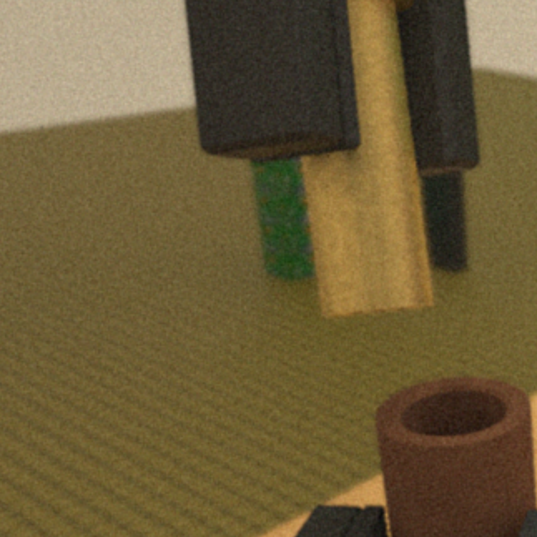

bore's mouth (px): (454, 409)
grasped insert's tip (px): (379, 310)
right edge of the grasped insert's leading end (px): (433, 305)
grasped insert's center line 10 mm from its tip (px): (365, 206)
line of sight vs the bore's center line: 63.2°
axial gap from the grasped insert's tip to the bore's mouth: 10.3 mm
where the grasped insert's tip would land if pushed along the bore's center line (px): (390, 406)
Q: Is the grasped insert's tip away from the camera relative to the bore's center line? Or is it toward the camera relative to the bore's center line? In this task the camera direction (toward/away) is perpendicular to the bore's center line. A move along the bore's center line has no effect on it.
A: away
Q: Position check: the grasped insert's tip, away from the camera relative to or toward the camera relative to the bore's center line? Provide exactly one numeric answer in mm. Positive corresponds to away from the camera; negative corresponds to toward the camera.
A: 2.2
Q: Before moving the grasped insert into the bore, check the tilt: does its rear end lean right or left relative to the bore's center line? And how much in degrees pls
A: left, 1.2°
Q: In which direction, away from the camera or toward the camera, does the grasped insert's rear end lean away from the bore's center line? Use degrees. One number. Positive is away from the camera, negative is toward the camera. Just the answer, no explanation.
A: 23.0
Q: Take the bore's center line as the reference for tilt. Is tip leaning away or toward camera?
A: toward
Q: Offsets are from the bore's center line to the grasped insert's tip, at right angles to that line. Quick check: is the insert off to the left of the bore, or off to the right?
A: It's off to the left.
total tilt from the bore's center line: 23.0°
